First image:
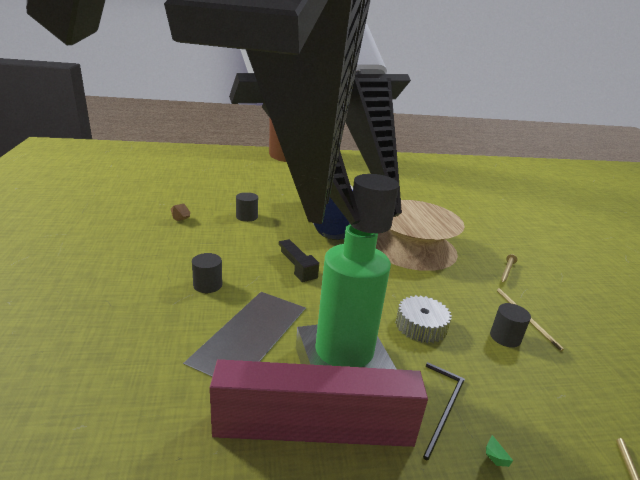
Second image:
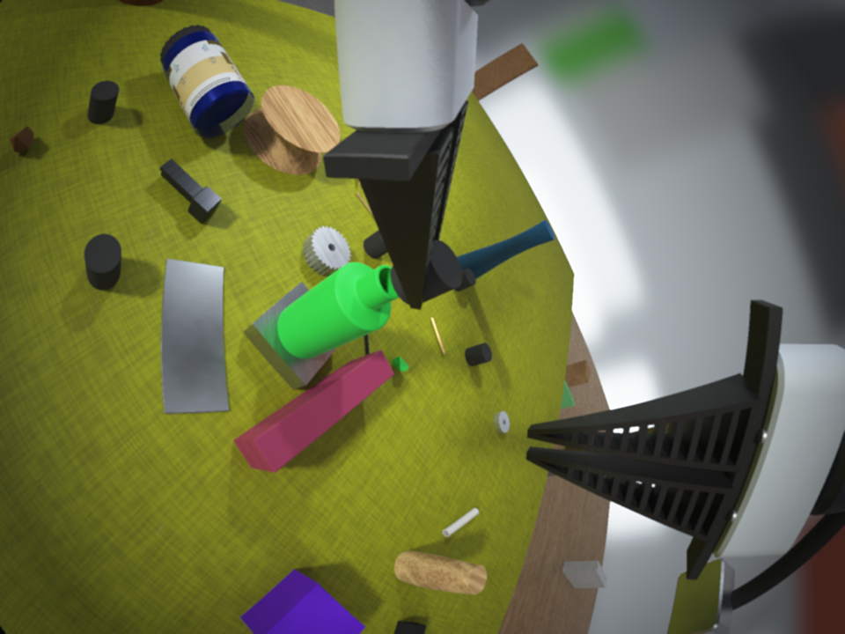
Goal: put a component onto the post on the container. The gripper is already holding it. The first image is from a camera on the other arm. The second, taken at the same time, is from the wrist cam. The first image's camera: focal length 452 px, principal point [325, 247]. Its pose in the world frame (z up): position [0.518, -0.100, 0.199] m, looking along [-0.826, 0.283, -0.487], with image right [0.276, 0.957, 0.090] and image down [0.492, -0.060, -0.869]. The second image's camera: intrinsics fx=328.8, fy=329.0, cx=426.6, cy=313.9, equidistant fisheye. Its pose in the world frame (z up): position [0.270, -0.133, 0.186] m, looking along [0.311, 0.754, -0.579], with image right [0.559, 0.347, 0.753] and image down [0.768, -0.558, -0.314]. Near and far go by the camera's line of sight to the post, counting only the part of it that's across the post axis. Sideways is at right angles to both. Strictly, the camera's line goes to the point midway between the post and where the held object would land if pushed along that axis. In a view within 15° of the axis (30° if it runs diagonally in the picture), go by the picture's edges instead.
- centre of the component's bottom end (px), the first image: [370, 223]
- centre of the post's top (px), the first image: [362, 229]
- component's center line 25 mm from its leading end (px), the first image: [376, 182]
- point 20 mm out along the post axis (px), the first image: [366, 198]
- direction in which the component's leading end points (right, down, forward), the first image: [-0.09, 0.87, 0.49]
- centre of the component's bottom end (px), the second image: [407, 283]
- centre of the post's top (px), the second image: [390, 281]
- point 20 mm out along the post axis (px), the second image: [418, 265]
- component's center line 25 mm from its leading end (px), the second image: [445, 264]
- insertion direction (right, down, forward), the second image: [-0.75, 0.31, 0.58]
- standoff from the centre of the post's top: 6.9 mm
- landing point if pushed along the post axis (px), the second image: [398, 288]
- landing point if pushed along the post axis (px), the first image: [368, 234]
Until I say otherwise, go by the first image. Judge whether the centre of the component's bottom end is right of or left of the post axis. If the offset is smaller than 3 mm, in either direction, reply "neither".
right
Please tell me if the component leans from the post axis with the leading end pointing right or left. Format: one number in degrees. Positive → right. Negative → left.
0.0
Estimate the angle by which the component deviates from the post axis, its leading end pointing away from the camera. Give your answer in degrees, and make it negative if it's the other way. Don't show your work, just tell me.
0.0
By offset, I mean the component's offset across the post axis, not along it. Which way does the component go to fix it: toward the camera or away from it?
Away from the camera, 4.4 mm.
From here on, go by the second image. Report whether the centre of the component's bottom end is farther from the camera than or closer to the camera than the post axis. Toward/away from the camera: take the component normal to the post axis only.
farther
